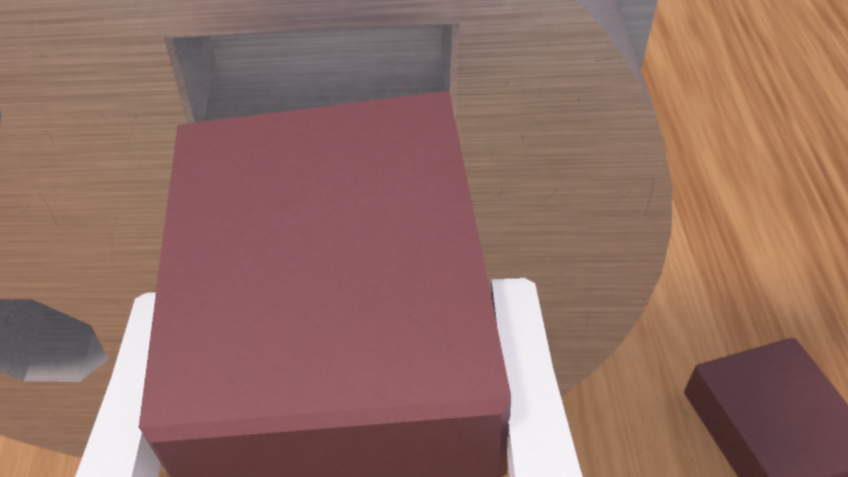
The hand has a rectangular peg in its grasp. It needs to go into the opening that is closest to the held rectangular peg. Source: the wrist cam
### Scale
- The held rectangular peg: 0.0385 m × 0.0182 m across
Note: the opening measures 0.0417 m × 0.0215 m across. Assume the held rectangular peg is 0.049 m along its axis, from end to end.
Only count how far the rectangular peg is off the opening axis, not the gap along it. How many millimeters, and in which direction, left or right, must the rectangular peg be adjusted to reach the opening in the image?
1 mm, left
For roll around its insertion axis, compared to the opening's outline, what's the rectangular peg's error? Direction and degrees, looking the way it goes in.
Counterclockwise 3°
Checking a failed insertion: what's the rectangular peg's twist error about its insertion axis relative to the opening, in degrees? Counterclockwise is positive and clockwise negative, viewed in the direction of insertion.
3°
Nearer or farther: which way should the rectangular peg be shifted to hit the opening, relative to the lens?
Nearer
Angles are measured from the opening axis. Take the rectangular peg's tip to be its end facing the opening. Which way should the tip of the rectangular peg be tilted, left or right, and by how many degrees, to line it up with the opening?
Right, 4 degrees
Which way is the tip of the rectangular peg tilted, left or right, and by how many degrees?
Left, 4 degrees
